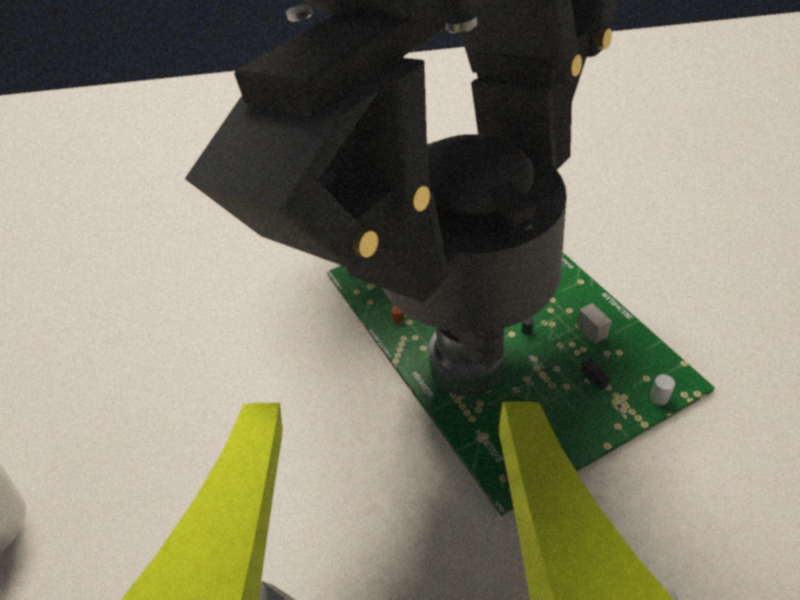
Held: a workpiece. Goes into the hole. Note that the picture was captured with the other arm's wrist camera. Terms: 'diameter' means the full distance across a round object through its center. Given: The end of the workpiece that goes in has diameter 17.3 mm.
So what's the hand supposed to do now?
It's lined up and straight, so guide it straight in.
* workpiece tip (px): (466,343)
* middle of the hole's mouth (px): (466,348)
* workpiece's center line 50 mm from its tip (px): (470,206)
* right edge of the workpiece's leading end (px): (495,344)
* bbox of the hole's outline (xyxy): [436, 325, 497, 372]
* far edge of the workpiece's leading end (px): (467,322)
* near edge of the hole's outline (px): (465,372)
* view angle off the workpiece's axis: 40.0 degrees
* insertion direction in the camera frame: [0.05, 0.69, 0.72]
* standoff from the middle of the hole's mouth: 2.3 mm
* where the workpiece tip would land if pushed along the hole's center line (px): (466,348)
